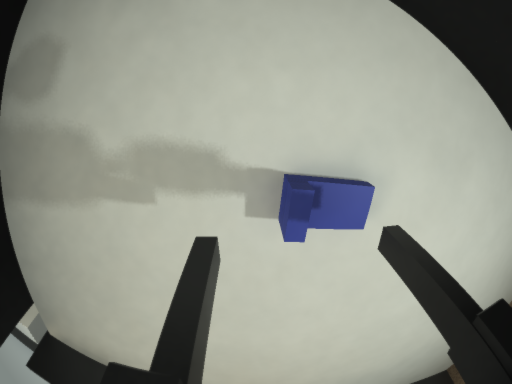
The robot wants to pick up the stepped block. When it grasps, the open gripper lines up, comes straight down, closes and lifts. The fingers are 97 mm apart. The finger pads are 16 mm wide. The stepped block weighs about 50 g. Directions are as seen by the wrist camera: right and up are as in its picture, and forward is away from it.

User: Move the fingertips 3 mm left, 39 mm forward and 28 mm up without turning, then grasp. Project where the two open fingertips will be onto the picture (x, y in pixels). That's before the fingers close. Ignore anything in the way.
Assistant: [223, 196] and [351, 192]

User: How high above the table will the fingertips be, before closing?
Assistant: 20 mm

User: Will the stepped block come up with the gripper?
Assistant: Yes

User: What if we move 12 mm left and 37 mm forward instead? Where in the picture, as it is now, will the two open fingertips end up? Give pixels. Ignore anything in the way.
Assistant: [210, 235] and [341, 229]

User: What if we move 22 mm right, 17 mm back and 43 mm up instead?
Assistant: [259, 166] and [424, 167]

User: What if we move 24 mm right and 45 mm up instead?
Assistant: [263, 166] and [410, 166]

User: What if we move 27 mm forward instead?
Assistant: [225, 238] and [361, 230]

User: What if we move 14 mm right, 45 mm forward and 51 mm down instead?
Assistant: [247, 295] and [361, 284]

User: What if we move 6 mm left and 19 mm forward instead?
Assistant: [214, 240] and [358, 233]

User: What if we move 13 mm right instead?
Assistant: [241, 248] and [395, 236]

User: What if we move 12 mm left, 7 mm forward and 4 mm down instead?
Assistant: [201, 250] and [357, 242]
